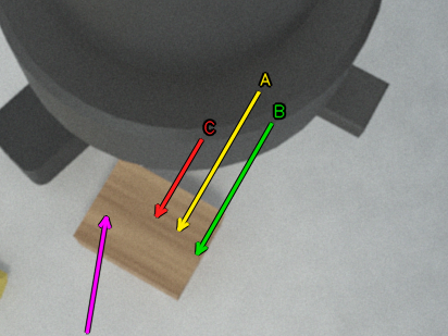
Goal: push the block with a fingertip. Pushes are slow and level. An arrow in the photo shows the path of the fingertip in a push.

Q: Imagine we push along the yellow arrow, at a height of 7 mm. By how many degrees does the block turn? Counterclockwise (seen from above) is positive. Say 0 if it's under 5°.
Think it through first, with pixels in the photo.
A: The push goes from (258, 92) to (179, 229).
In the photo, it goes mostly down.
The center of mass is at (150, 229).
The push's line passes right of the center of mass.
Pushing down, right of the center of mass, turns it clockwise.
Answer: -28
